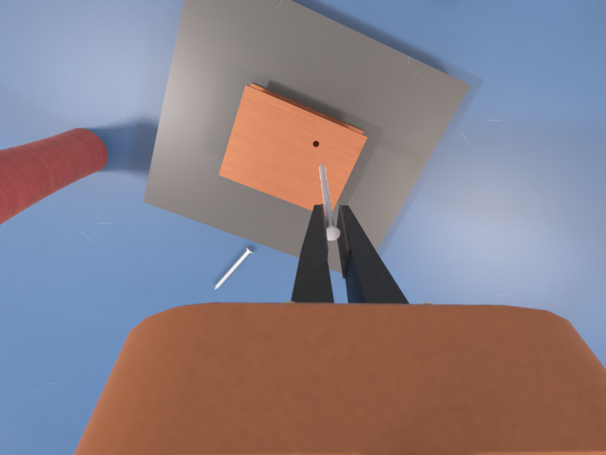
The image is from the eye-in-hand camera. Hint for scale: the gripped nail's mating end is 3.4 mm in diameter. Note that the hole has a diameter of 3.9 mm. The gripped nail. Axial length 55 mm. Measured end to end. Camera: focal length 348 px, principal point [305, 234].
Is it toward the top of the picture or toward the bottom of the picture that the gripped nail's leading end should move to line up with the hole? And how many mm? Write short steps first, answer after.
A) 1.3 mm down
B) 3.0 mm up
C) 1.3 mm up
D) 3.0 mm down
Tip at [321, 162], hole at [316, 144]
Gap along the axis ≈ 32.0 mm
Pushed straight in, it lands at [320, 149]
Its miss has a component of 4.9 px toward the bottom of the picture
Scale that way ≈ 1.65 px/mm
Offset = 4.9 / 1.65 = 3.0 mm
Answer: B
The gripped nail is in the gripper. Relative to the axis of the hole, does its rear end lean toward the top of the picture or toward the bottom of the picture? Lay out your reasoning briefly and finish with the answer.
Tip at [321, 162]
50 mm back along its center line: [330, 225]
If it were straight, that would be at [323, 195]
The difference has a component of 32.0 px toward the bottom of the picture
At about 2.24 px/mm, that's 32.0 / 2.24 = 14.3 mm
Its rear end leans asin(14.3 / 50) = 17° that way, so its tip points toward the top of the picture
Answer: down
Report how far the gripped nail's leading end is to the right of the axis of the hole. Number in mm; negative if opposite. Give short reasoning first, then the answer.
Tip at [321, 162], hole at [316, 144]
Gap along the axis ≈ 32.0 mm
Pushed straight in, it lands at [320, 149]
Its miss has a component of 4.6 px to the right
Scale that way ≈ 1.64 px/mm
Offset = 4.6 / 1.64 = 2.8 mm
Answer: 2.8
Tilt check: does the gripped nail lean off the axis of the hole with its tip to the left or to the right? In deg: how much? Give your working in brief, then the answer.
Tip at [321, 162]
50 mm back along its center line: [330, 225]
If it were straight, that would be at [323, 195]
The difference has a component of 8.0 px to the right
At about 2.42 px/mm, that's 8.0 / 2.42 = 3.3 mm
Its rear end leans asin(3.3 / 50) = 4° that way, so its tip points to the left
Answer: 4 degrees left
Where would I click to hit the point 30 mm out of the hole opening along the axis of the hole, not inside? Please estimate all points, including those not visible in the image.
[316, 156]
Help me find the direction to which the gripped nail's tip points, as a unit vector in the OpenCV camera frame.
[-0.04, -0.68, 0.73]
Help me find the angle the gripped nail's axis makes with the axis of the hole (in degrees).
17
